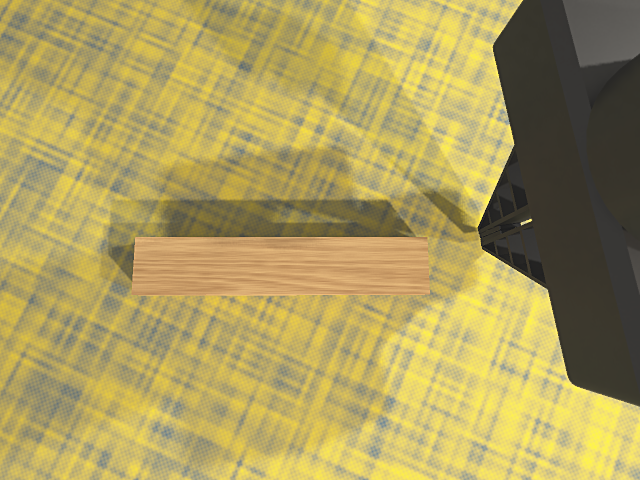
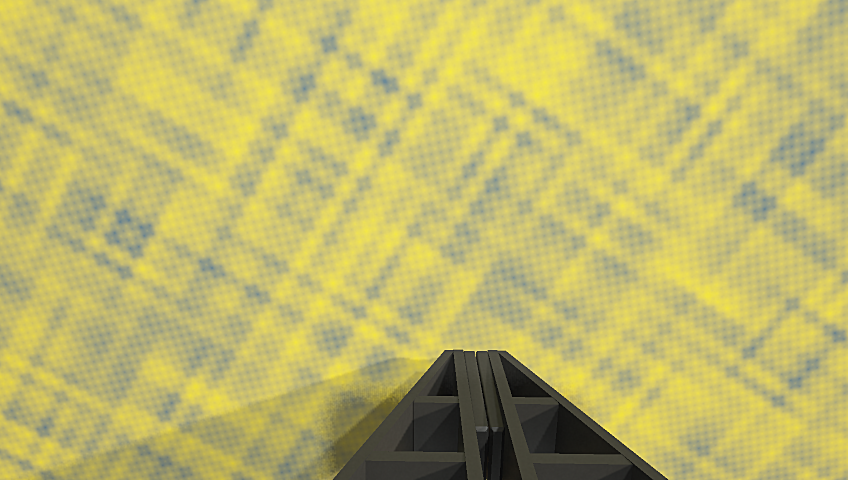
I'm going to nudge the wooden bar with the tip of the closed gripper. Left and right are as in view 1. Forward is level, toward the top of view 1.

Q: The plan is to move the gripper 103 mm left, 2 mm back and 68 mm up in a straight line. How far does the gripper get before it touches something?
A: All the way
